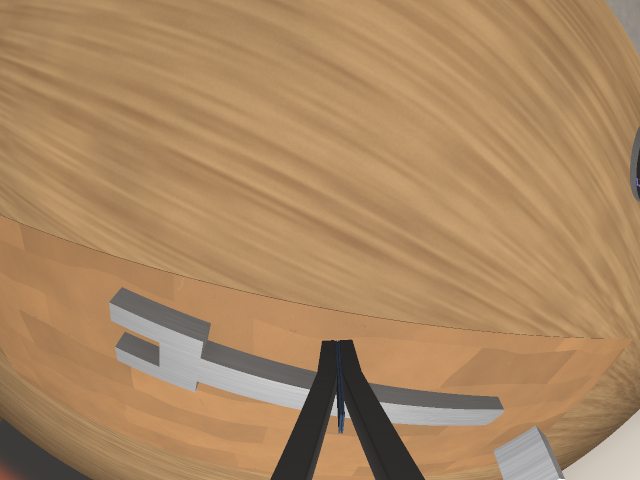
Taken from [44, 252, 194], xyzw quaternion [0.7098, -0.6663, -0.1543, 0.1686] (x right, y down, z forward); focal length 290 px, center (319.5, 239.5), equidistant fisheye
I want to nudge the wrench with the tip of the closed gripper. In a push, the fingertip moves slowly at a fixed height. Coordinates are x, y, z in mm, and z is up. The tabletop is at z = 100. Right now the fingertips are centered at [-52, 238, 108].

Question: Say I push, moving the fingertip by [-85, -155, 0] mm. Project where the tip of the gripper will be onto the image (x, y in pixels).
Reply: [519, 409]

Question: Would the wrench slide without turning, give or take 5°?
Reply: Yes
